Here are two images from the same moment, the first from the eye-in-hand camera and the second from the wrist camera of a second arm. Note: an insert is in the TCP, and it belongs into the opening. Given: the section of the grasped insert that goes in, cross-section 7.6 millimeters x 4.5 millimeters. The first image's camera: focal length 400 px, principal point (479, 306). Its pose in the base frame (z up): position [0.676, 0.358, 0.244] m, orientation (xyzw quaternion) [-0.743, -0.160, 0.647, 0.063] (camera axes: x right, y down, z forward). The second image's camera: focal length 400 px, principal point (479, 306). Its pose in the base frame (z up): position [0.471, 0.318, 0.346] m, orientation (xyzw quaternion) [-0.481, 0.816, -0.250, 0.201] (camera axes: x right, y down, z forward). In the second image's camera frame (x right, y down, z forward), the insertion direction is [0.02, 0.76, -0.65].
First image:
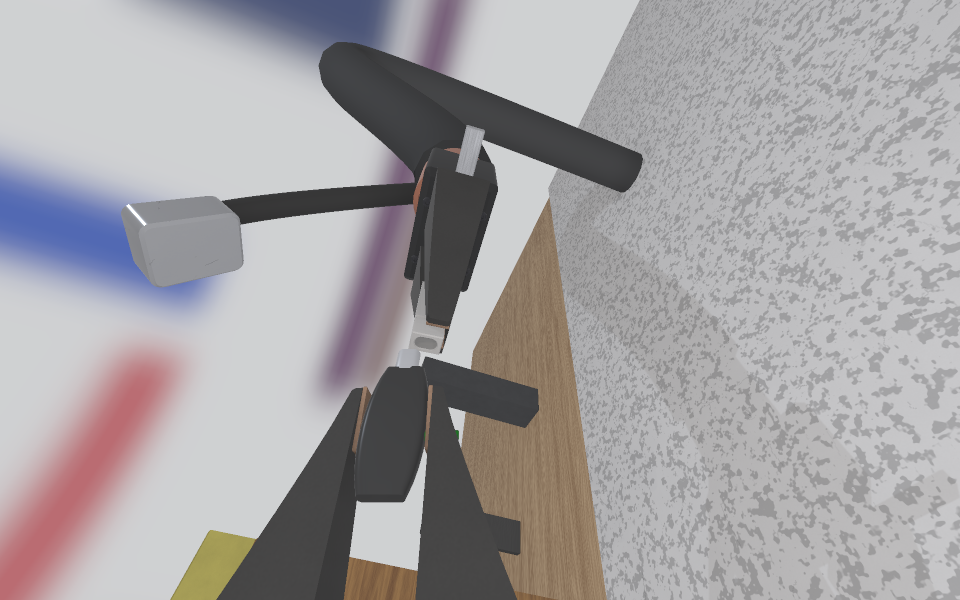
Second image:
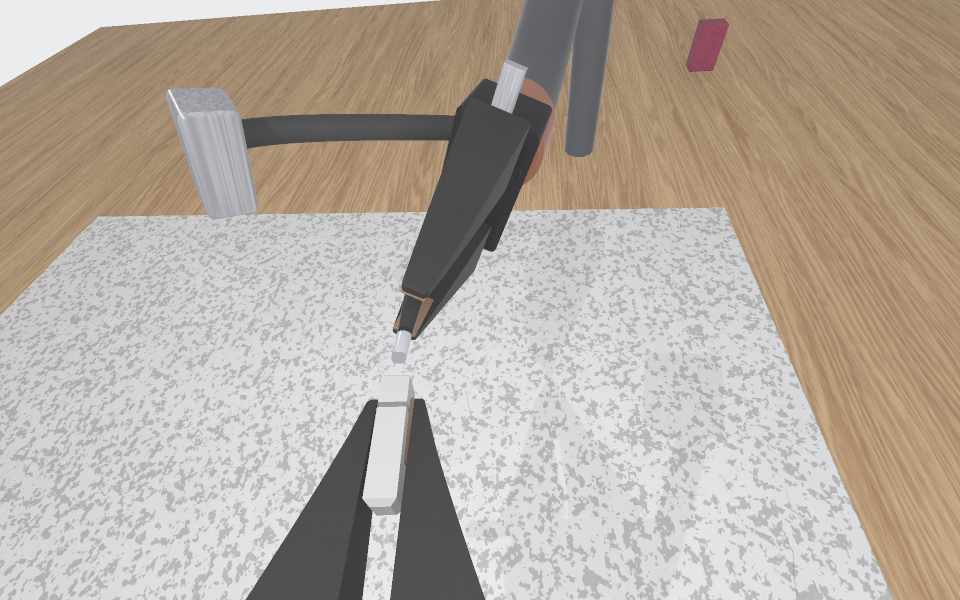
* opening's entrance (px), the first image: (425, 343)
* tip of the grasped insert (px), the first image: (409, 353)
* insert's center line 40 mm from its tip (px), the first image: (387, 464)
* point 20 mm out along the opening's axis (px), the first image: (419, 384)
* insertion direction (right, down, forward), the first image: [-0.01, -0.57, 0.82]
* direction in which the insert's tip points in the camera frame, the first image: [0.01, -0.64, 0.77]
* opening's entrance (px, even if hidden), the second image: (399, 384)
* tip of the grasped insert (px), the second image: (398, 357)
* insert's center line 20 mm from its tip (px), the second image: (411, 308)
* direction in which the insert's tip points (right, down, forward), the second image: [-0.08, 0.76, -0.64]
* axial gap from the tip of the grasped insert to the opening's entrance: 6.5 mm
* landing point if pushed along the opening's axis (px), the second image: (396, 376)
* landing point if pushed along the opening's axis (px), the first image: (412, 341)
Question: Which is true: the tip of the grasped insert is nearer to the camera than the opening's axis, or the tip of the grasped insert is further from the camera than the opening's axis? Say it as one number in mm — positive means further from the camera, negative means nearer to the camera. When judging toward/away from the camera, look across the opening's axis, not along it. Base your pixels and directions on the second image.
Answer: -4.8
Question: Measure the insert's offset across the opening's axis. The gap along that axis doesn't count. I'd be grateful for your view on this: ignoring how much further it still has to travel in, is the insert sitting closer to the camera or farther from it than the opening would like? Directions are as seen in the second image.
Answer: closer
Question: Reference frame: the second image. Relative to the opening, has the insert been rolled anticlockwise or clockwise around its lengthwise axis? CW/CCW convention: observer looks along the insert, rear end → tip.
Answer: anticlockwise
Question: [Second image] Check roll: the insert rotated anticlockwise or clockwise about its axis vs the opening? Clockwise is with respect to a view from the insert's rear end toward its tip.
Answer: anticlockwise
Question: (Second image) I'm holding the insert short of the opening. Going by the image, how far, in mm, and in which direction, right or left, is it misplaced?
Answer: 1.2 mm, left
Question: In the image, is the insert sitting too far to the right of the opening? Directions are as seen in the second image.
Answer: No
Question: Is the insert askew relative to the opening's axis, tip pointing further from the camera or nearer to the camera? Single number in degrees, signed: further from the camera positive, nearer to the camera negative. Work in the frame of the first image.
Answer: -6
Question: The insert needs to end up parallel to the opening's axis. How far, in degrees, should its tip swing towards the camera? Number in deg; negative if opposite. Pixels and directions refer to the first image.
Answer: -6
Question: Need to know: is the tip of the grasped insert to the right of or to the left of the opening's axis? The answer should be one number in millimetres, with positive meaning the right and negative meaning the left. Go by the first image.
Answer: -4.9
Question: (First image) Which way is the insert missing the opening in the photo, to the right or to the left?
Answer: It's missing it to the left.
